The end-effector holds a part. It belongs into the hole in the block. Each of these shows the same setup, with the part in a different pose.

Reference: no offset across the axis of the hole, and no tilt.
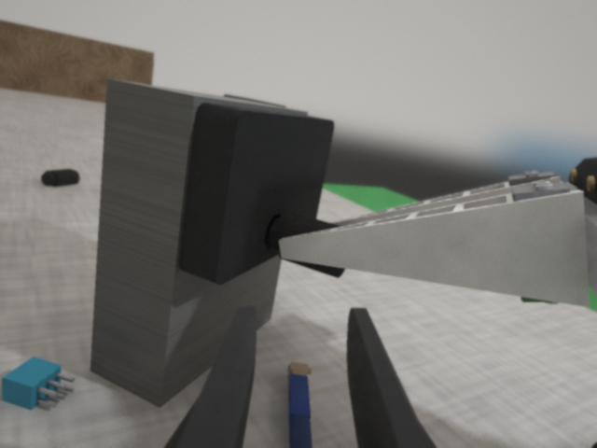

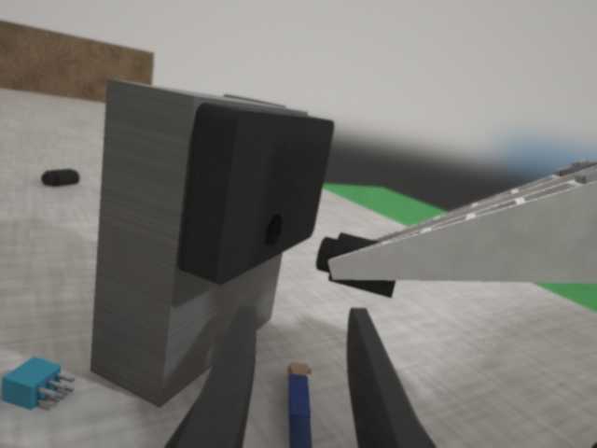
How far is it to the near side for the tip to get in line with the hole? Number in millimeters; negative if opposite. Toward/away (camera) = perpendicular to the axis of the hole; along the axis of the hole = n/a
0.4
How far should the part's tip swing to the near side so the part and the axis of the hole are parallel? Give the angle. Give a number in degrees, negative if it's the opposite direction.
-7.2
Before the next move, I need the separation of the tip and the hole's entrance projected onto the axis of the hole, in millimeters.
24.8

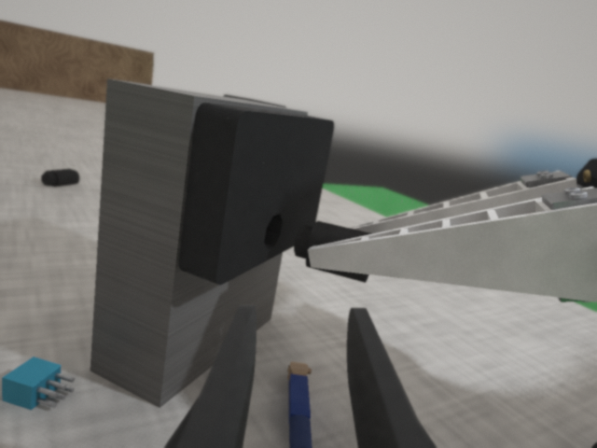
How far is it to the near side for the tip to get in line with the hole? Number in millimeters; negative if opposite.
6.1
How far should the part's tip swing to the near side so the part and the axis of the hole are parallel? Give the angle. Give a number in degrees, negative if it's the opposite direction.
-5.3
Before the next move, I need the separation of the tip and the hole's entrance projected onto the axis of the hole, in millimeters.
11.2

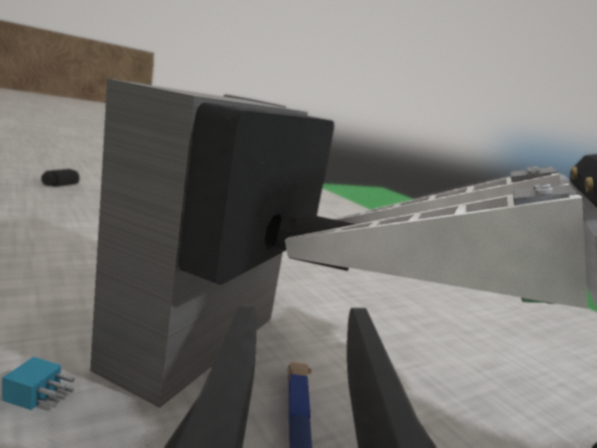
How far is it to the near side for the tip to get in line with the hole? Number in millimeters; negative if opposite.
1.7
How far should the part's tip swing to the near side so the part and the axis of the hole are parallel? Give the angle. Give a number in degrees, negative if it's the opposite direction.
-17.9
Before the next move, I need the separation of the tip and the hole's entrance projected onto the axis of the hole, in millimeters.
2.3

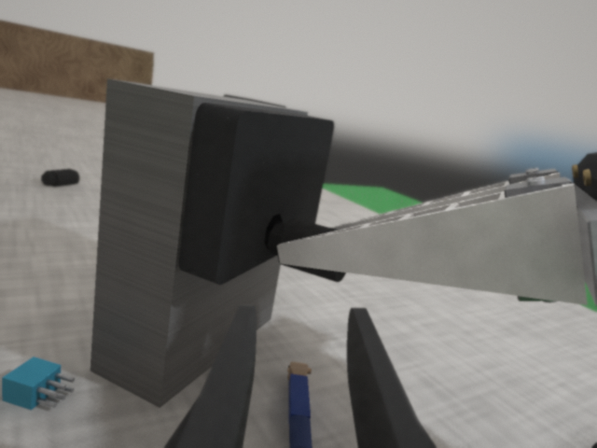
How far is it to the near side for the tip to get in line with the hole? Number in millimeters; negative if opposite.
0.7
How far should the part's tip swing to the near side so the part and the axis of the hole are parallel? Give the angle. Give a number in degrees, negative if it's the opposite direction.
3.3
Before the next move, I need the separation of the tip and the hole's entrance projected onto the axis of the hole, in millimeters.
1.7

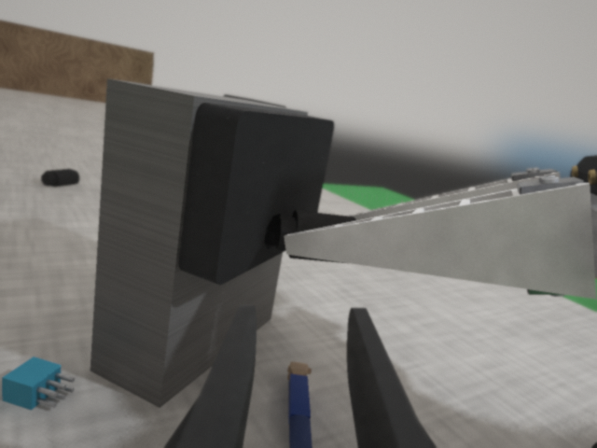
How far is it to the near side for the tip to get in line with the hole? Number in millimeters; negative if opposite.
-4.1
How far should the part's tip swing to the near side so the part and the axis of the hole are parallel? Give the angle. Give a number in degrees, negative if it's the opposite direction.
-33.2
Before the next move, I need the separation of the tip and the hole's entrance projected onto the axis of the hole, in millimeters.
4.1
